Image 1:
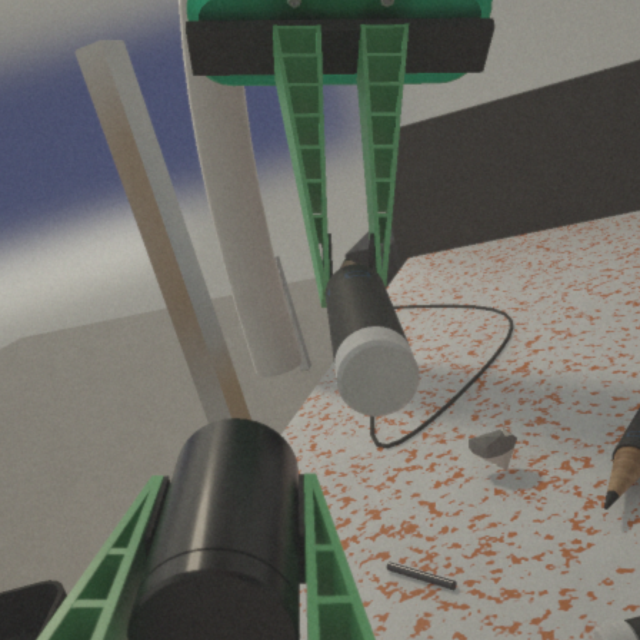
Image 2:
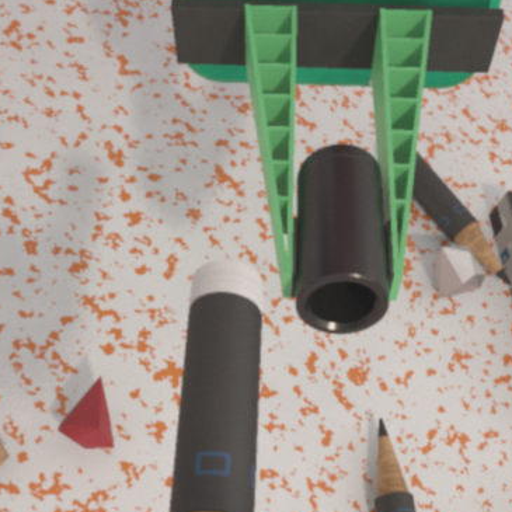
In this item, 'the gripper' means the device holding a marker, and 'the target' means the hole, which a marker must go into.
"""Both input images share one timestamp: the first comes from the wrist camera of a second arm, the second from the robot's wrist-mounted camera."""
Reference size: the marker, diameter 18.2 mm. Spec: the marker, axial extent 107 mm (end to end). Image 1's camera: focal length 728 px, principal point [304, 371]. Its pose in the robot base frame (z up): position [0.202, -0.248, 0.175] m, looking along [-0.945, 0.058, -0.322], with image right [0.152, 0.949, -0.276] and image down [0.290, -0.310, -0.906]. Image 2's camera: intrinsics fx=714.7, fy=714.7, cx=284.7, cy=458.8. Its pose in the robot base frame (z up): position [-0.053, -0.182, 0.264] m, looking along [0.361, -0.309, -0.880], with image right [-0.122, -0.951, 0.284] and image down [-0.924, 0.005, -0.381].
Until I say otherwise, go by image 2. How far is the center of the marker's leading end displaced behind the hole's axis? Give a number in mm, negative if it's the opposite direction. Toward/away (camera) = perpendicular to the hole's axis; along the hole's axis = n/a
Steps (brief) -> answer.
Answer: Image 2: leading end at [227, 282], hole at [342, 306]
Image 1: leading end at [378, 380], hole at [237, 472]
Let g be the gap along the axis, d the offset away from image 2's camera, and s the offset to the right in image 2
s ≈ -30.6 mm
In image 2 it looks -7.2 mm out along the axis: 0.78 g + 0.63 d + 0.06 s = -7.2
In image 1 it looks 23.3 mm out along the axis: 0.51 g - 0.85 d - 0.13 s = 23.3
Solving: g = 7.7 mm, d = -18.1 mm
=> -18.1
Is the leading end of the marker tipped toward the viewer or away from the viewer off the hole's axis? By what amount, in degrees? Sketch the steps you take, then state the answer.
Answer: Leading end at [227, 282]
50 mm back along its center line: [215, 458]
If it were straight, that would be at [215, 458]
The difference has a component of 0.0 px toward the viewer
At about 2.08 px/mm, that's 0.0 / 2.08 = 0.0 mm
Its rear end leans asin(0.0 / 50) = 0° that way
=> 0°
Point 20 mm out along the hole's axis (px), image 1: [243, 429]
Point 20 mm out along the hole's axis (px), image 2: [343, 366]
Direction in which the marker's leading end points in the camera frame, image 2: [0.02, -0.89, 0.45]
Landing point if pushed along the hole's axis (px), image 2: [229, 259]
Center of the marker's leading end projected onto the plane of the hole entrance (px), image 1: [382, 395]
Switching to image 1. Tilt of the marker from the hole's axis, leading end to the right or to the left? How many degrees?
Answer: 0°
